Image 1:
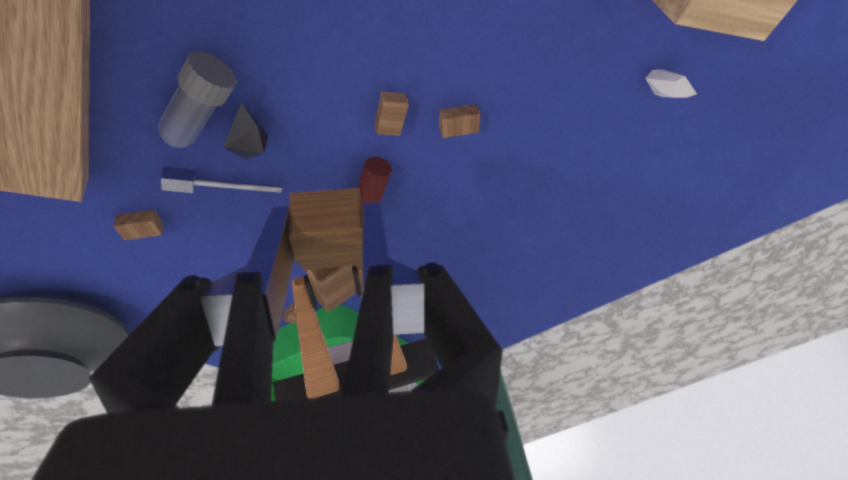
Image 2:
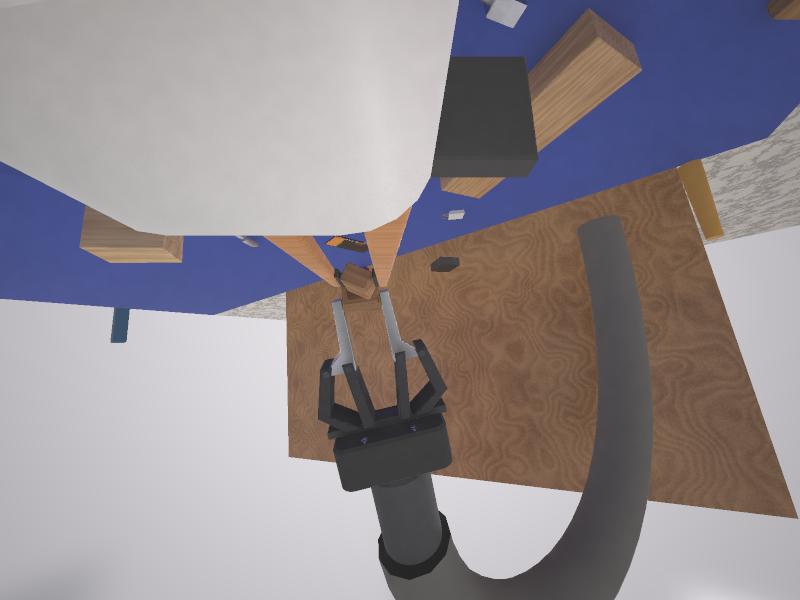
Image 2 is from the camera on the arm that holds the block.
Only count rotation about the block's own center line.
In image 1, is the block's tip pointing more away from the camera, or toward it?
toward
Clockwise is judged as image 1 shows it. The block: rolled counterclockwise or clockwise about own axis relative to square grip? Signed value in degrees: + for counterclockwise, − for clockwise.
+24.4
